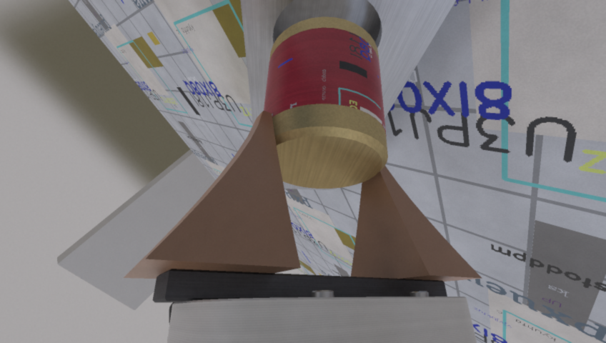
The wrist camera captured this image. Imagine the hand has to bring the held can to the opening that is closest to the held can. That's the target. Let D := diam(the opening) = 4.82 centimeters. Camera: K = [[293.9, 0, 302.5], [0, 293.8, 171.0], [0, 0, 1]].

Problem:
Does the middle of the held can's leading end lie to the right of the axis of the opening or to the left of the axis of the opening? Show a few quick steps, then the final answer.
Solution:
Leading end at (323, 61), opening at (326, 41)
Gap along the axis ≈ 12.6 mm
Pushed straight in, it lands at (322, 40)
Its miss has a component of 4.0 px left
Scale that way ≈ 2.25 px/mm
Offset = 4.0 / 2.25 = 1.8 mm
=> left
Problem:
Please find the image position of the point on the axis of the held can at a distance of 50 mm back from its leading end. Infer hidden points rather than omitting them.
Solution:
(322, 166)
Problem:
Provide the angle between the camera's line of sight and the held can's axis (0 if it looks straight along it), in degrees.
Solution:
44 degrees
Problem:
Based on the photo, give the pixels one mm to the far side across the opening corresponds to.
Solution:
1.8
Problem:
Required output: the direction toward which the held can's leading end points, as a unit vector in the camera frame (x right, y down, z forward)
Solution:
[0.04, -0.91, 0.42]
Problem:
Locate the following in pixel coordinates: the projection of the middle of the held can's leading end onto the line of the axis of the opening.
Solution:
(327, 62)
